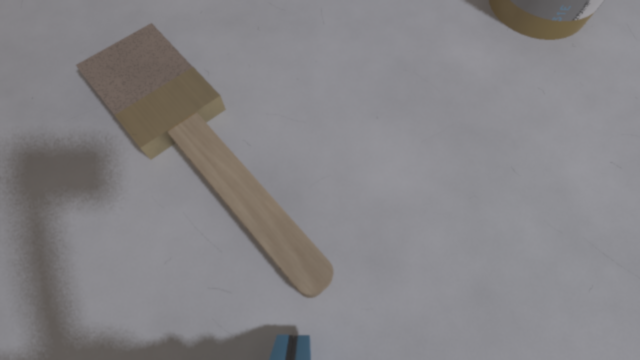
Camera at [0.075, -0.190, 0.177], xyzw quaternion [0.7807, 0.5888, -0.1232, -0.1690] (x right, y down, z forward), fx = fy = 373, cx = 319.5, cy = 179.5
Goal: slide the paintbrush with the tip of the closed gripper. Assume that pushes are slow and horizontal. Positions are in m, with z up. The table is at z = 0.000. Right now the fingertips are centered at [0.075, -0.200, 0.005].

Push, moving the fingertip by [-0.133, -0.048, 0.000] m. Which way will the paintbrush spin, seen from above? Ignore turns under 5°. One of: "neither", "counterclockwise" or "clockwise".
clockwise
